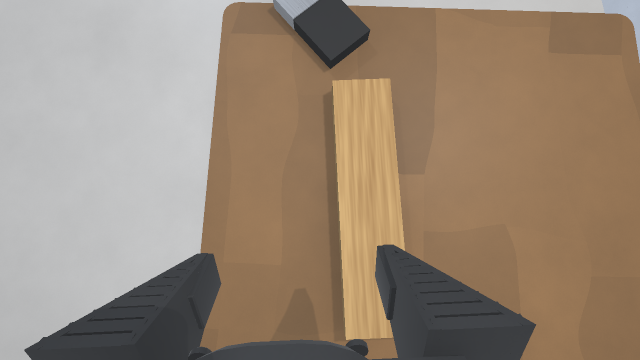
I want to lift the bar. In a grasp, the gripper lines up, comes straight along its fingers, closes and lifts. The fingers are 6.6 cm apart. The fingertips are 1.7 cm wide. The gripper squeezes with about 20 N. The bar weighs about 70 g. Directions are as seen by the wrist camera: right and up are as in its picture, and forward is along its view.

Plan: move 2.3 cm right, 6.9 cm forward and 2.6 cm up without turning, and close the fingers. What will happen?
A finger hits the bar on the way in.

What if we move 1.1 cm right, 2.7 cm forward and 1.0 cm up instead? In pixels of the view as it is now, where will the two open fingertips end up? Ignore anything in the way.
(258, 232) and (386, 226)

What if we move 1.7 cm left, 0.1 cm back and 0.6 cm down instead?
(174, 284) and (334, 276)

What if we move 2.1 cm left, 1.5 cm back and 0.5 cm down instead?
(145, 295) and (327, 286)

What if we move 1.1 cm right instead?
(245, 268) and (402, 261)

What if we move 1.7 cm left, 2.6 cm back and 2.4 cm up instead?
(135, 221) and (339, 211)

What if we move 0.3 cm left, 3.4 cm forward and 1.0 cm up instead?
(235, 229) and (357, 223)

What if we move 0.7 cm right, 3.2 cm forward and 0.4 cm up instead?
(252, 242) and (376, 236)

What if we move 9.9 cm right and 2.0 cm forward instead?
(436, 255) and (570, 249)
